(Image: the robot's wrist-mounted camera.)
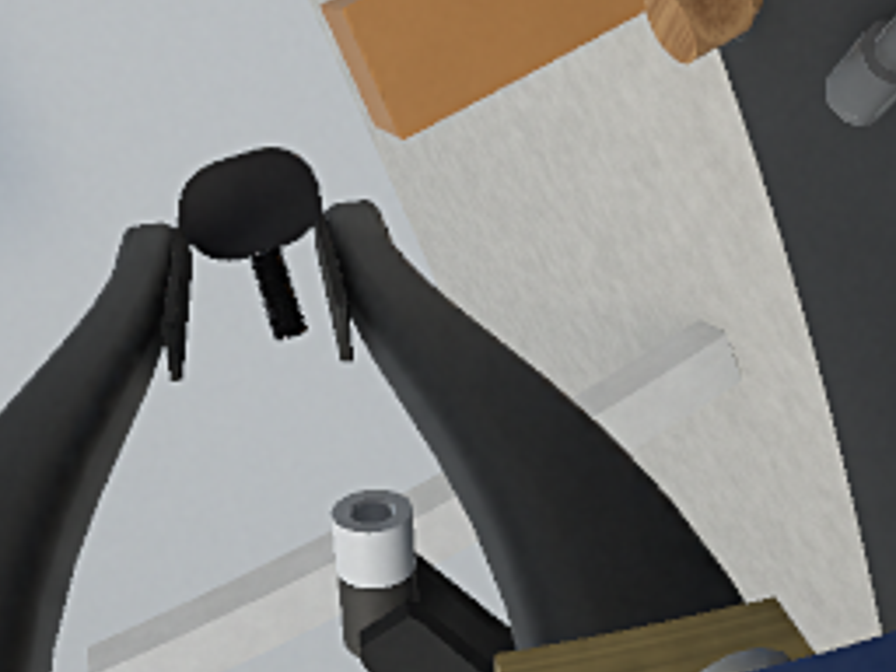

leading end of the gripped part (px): [290, 334]
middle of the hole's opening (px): [371, 510]
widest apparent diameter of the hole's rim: 40 px
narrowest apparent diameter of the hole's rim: 21 px
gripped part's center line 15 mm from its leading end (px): [258, 230]
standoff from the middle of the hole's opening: 26.9 mm
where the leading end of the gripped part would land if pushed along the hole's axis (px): [309, 501]
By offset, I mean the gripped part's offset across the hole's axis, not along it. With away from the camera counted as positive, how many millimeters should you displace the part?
-4.1 mm
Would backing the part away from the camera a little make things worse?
Yes
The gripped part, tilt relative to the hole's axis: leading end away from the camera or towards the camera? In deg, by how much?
10 deg towards
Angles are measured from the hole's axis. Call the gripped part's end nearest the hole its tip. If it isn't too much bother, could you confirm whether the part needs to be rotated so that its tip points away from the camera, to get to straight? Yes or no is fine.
Yes
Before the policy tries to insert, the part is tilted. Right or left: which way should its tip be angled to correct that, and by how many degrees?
Left, 11 degrees
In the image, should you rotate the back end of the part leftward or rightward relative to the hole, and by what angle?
Rightward, 11°
